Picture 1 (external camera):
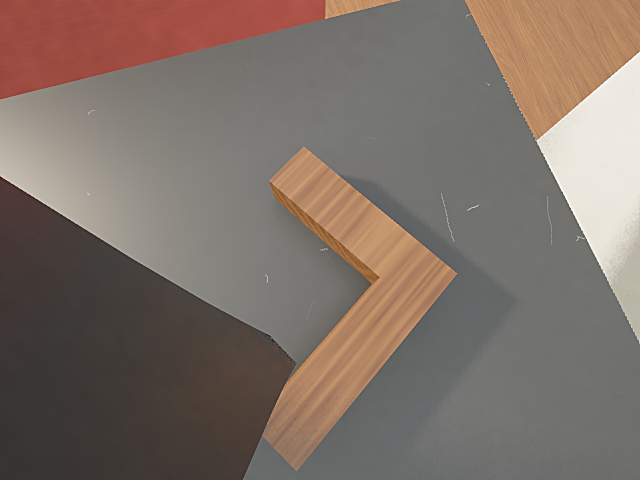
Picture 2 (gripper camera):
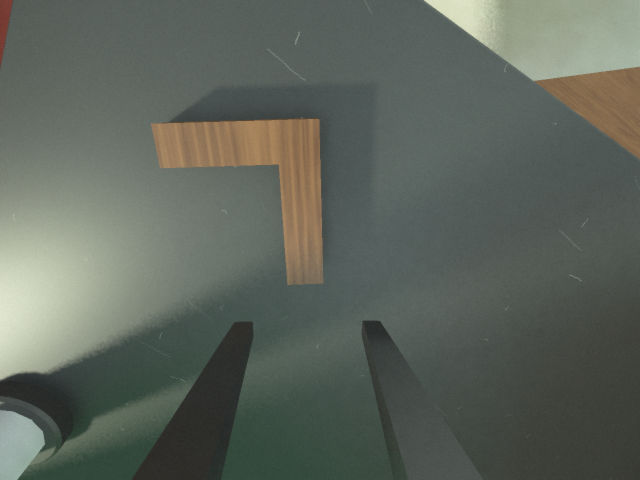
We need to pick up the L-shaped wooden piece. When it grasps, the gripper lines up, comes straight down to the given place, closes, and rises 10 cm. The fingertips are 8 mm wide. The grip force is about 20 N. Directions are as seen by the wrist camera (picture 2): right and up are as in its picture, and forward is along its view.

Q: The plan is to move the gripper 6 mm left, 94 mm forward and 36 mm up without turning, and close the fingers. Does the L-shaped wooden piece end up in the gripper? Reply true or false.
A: false
